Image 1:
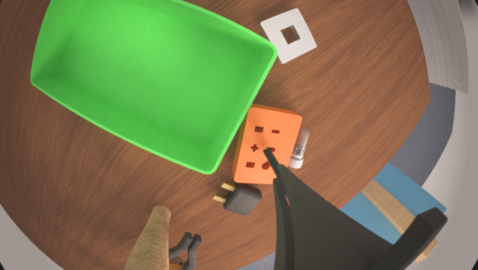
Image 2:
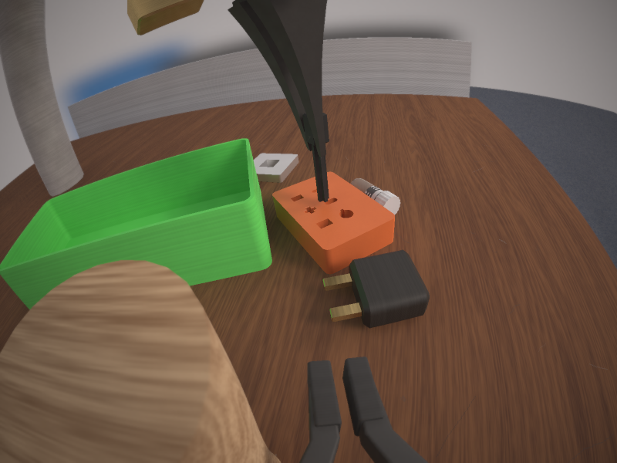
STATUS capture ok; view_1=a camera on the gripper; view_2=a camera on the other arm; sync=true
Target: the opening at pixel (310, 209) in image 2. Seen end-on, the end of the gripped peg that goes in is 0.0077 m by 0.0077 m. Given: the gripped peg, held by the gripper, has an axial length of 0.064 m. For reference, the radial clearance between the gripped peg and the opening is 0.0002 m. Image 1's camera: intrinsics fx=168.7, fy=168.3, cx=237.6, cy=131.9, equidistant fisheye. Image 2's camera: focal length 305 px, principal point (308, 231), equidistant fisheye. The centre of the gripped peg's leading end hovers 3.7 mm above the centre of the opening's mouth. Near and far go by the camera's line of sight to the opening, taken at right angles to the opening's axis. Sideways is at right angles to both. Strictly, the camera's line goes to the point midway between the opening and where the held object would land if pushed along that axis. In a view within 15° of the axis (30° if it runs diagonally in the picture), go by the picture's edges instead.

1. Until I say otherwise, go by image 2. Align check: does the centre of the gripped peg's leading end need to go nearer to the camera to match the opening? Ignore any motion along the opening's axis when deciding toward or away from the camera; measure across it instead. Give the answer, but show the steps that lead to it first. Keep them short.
Image 2: tip at (323, 199), opening at (310, 209)
Image 1: tip at (266, 150), opening at (254, 147)
Let g be the gap along the axis, d the offset away from image 2's camera, and s the offset to the right in image 2
s ≈ 10.4 mm
In image 2 it looks 5.9 mm out along the axis: 0.82 g + 0.57 d - 0.02 s = 5.9
In image 1 it looks 9.6 mm across the axis (right is positive): 0.89 d + 0.46 s = 9.6
Solving: g = 3.7 mm, d = 5.4 mm
Final answer: Yes
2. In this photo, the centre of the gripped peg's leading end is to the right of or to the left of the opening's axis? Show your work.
Tip at (323, 199), opening at (310, 209)
Gap along the axis ≈ 3.7 mm
Pushed straight in, it lands at (324, 203)
Its miss has a component of 14.8 px to the right
Scale that way ≈ 1.41 px/mm
Offset = 14.8 / 1.41 = 10.5 mm
Final answer: Right
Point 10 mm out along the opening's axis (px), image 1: (256, 152)
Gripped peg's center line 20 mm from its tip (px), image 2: (321, 174)
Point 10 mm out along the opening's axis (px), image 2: (308, 197)
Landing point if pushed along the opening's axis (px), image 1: (265, 148)
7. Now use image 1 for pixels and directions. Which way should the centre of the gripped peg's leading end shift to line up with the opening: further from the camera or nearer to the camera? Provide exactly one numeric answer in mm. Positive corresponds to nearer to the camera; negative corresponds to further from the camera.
7.3
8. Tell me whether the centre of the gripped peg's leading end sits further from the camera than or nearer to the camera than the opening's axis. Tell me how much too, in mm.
7.3 mm further
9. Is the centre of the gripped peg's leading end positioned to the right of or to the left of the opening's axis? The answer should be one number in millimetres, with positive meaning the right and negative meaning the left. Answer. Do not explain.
9.2
